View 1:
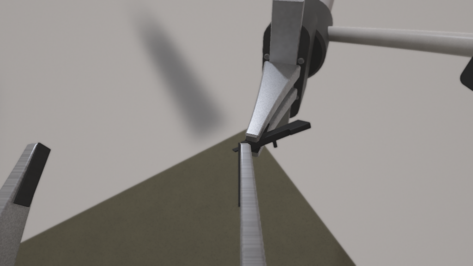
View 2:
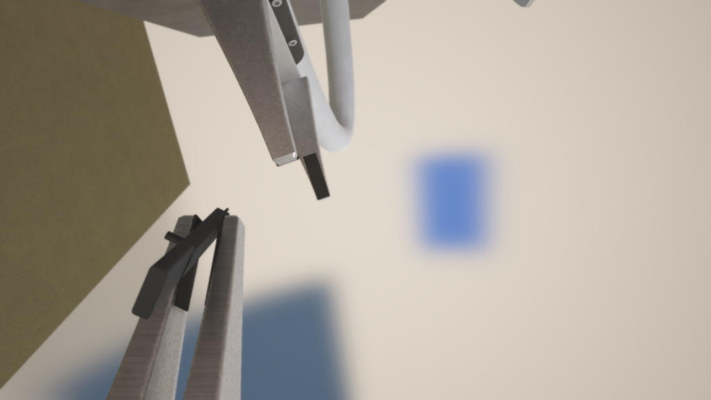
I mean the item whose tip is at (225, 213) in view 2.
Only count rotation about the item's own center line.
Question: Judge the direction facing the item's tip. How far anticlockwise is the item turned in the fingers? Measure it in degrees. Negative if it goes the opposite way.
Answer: 29
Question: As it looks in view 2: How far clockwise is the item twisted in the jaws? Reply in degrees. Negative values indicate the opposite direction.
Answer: 29
